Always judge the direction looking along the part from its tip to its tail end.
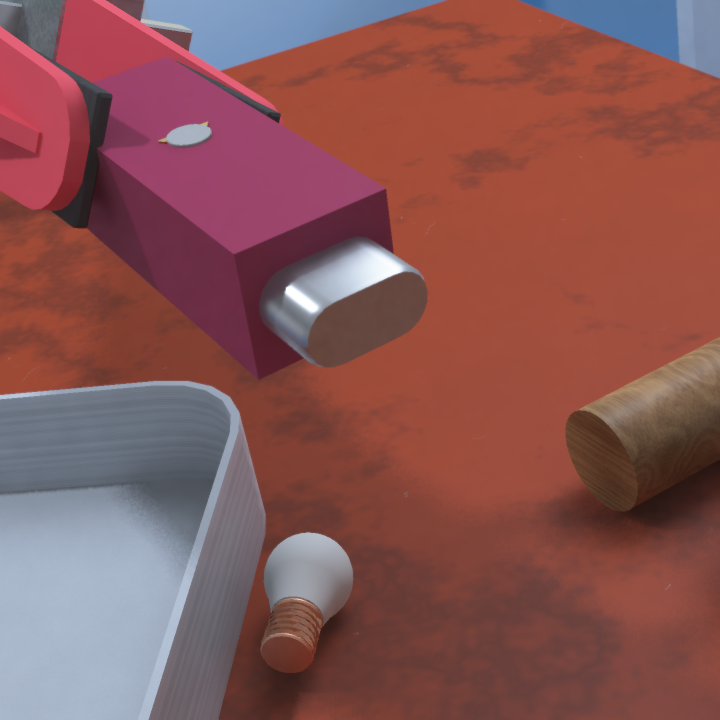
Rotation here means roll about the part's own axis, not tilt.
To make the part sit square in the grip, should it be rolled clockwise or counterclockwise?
Clockwise
